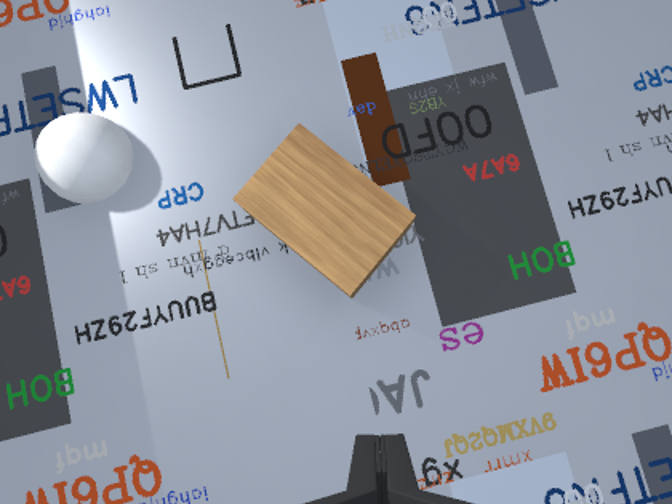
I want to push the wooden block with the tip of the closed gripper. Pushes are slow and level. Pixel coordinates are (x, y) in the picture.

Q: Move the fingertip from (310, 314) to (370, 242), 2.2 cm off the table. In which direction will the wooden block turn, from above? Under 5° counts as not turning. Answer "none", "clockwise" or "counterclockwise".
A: counterclockwise
